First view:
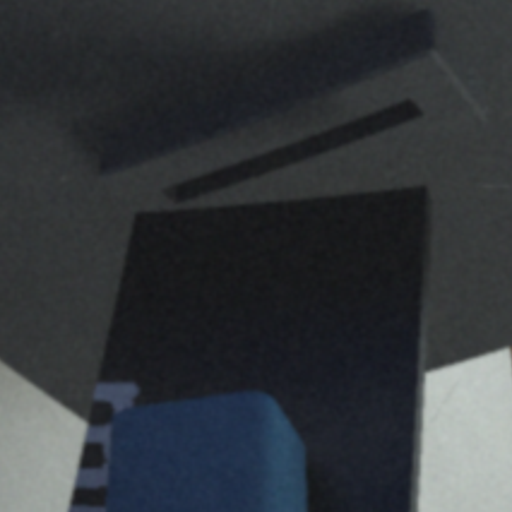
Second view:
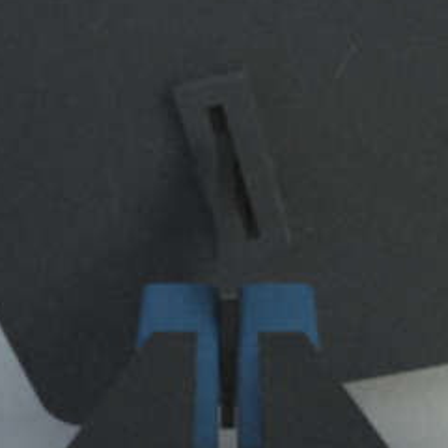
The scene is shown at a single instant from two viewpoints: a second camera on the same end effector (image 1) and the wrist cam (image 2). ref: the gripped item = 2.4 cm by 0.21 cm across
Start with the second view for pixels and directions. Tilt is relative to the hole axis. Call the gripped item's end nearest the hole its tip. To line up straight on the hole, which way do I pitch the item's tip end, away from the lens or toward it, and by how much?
Away from the lens, 5°
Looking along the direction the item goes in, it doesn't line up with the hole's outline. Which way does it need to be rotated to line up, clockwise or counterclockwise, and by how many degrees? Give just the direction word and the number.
counterclockwise 14
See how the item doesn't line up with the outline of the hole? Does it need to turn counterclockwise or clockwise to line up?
counterclockwise
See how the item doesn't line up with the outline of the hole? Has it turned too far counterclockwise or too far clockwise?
clockwise
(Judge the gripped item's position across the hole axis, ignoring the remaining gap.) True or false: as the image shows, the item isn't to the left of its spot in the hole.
False
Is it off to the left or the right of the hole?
left
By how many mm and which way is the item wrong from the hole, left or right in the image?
1.3 mm left
